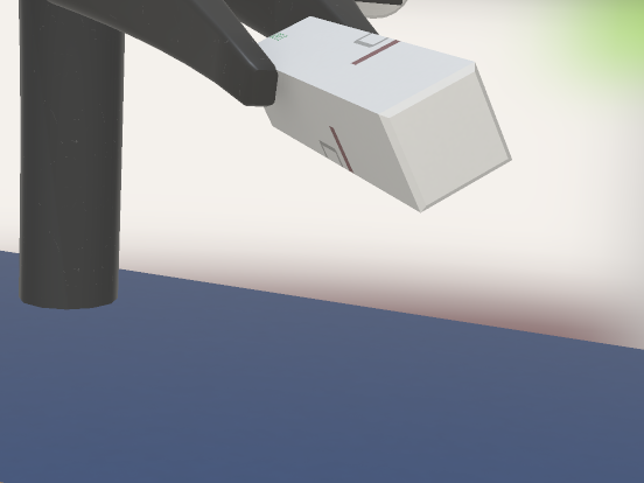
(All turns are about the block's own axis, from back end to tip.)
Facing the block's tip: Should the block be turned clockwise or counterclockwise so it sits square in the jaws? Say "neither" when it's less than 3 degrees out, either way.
clockwise
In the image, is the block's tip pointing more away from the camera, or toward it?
toward
